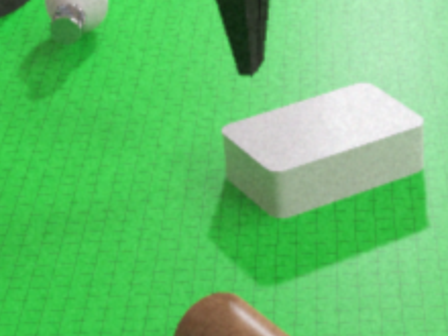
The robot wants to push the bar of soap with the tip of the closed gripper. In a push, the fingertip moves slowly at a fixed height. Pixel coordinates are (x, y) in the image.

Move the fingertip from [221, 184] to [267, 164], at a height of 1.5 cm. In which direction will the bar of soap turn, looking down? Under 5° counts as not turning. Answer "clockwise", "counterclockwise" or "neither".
neither

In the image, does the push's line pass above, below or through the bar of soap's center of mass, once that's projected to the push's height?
Through it

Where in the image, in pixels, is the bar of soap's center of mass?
[323, 148]

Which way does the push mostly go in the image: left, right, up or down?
right
